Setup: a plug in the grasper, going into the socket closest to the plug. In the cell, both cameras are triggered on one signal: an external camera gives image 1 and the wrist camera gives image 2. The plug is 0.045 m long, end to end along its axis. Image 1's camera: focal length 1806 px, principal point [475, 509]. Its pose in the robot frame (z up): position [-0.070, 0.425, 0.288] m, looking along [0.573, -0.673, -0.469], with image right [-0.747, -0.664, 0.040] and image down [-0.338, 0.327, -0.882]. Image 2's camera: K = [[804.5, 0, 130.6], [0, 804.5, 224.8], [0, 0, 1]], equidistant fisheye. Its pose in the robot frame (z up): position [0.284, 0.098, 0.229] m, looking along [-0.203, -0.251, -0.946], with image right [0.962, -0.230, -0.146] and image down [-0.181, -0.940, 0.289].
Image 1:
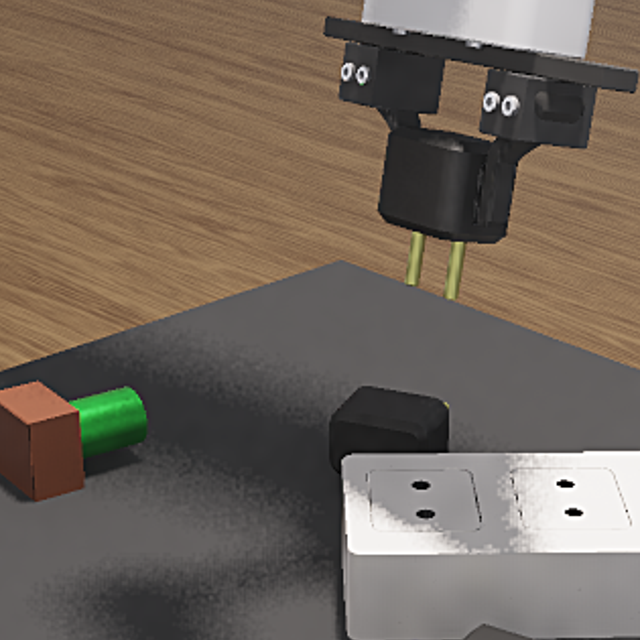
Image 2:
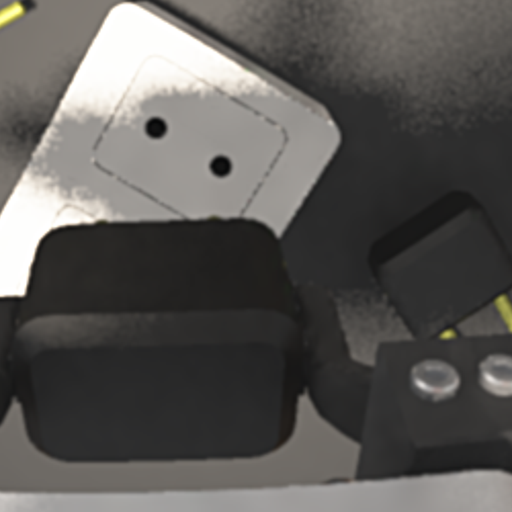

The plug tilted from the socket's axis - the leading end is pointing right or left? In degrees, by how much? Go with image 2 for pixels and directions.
Left, 7 degrees
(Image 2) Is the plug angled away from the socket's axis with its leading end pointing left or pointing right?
Left
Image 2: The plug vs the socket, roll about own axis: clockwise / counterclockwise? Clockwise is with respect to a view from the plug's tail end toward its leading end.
Counterclockwise
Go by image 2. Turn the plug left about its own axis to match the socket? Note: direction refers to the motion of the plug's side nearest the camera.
No
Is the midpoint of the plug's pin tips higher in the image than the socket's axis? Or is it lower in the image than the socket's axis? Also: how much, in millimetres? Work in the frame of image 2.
Lower, 0.4 mm
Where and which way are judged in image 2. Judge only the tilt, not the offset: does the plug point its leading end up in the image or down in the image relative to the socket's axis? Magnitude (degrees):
Up, 13 degrees
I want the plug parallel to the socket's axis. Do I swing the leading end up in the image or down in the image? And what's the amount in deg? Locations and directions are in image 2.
Down, 13 degrees
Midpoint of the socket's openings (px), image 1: [423, 499]
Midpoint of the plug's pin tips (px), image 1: [430, 292]
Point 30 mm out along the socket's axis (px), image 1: [426, 410]
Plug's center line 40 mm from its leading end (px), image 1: [451, 153]
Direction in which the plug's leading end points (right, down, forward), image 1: [-0.16, 0.95, 0.25]
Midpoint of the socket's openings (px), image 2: [188, 147]
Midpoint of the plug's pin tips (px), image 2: [158, 226]
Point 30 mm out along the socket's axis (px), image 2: [177, 174]
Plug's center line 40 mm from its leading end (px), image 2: [158, 381]
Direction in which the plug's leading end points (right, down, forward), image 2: [0.03, -0.50, 0.87]
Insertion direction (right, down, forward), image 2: [0.15, -0.29, 0.95]
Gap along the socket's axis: 67.8 mm
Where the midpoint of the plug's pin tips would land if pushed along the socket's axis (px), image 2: [188, 148]
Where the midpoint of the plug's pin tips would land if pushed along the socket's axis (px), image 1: [424, 499]
